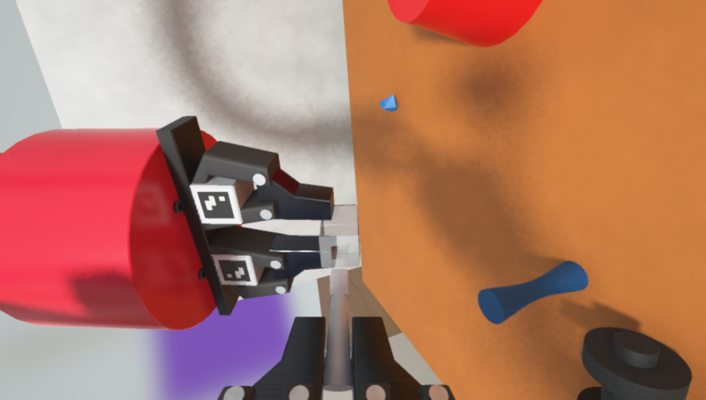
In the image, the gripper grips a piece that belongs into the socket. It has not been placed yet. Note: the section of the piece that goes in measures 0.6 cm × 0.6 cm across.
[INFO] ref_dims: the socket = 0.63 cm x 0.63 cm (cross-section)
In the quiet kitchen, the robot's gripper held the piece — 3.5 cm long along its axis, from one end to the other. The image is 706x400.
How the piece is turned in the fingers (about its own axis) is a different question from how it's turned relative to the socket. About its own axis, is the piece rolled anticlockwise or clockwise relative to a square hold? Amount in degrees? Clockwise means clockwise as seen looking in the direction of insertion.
anticlockwise, 3 degrees
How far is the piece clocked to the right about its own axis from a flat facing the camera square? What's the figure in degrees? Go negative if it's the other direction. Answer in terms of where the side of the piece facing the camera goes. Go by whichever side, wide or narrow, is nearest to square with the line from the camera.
-3
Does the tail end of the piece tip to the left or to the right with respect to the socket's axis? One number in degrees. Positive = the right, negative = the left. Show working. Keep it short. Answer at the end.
Tip at x=339, y=272
30 mm back along its center line: x=338, y=366
If it were straight, that would be at x=338, y=350
The difference has a component of 0.0 px to the right
At about 3.56 px/mm, that's 0.0 / 3.56 = 0.0 mm
Its tail end leans asin(0.0 / 30) = 0° that way
=> 0
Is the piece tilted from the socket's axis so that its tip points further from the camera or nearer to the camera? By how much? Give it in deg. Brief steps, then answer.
If it were straight, the piece would be seen about 43° from end-on
It's seen about 64° from end-on
Its tail end leans 64 - 43 = 21° further from the camera, so its tip points nearer to the camera
=> nearer, 21 degrees
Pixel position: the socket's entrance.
x=340, y=252
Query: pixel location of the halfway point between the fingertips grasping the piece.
x=338, y=328
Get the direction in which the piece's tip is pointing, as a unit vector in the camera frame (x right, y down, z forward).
[-0.01, -0.77, 0.63]
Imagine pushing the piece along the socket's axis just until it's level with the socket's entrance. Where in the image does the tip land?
x=339, y=253
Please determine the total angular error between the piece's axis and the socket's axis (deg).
21 degrees
